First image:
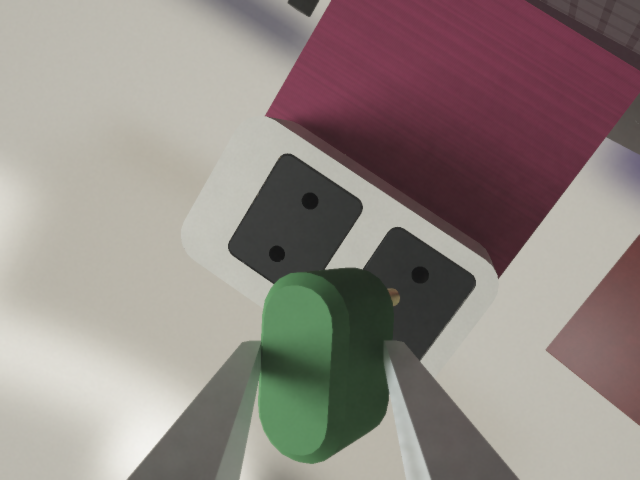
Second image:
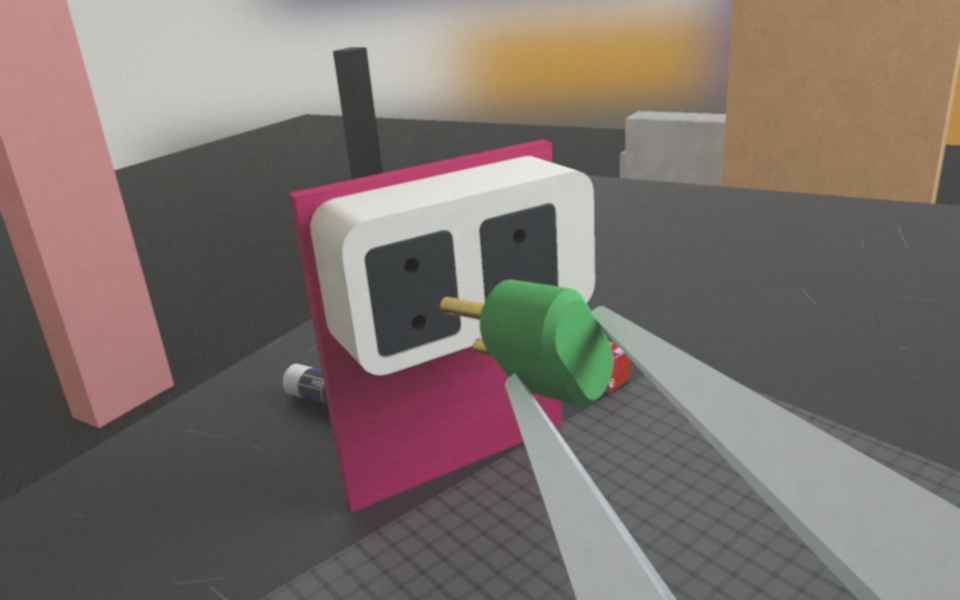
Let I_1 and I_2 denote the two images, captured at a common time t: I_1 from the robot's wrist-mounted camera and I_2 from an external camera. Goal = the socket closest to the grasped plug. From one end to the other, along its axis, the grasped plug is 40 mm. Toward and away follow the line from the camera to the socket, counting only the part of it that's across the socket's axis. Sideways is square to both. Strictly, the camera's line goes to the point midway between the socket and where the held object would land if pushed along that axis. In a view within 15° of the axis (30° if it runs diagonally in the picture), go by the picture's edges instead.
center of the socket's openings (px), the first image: (401, 301)
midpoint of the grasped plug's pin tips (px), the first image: (389, 336)
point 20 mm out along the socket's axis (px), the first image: (395, 321)
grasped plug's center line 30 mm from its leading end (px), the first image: (323, 360)
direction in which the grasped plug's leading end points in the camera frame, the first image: [0.53, -0.02, 0.85]
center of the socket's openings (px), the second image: (415, 294)
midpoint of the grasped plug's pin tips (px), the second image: (461, 325)
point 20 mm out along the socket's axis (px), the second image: (445, 317)
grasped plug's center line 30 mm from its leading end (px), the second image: (552, 344)
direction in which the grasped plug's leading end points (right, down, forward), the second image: [-0.77, -0.13, 0.63]
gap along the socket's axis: 29.3 mm
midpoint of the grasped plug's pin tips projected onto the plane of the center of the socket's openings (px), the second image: (414, 291)
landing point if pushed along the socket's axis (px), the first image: (399, 304)

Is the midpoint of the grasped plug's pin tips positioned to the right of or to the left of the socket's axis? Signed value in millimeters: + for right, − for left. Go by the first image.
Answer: -0.3

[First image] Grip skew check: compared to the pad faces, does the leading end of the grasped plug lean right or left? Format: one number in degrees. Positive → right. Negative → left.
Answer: 32

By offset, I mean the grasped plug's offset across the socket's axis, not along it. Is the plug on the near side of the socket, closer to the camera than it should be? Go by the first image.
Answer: No

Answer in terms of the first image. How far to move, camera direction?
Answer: 1.0 mm toward the camera.

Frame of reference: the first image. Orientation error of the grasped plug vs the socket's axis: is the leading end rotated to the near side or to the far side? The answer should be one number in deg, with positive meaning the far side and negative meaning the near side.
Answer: 2

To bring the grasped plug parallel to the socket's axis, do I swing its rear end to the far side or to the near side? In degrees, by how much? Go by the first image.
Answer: far side, 2°

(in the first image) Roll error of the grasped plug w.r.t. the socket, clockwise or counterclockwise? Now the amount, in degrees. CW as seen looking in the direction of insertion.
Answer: counterclockwise, 32°

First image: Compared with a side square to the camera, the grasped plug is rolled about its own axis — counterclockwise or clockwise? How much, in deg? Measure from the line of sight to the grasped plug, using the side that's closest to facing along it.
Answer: clockwise, 27°

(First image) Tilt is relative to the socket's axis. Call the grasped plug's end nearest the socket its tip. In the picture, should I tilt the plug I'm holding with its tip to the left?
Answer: Yes

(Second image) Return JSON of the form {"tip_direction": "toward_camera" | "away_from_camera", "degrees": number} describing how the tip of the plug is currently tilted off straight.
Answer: {"tip_direction": "toward_camera", "degrees": 11}

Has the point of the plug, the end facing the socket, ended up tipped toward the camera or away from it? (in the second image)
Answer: Toward the camera
